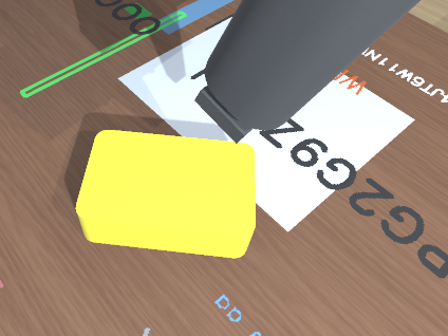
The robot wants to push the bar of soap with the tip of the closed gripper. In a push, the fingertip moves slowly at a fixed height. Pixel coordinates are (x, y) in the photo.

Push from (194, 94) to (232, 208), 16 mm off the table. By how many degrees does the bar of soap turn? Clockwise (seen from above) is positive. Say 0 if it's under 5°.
41
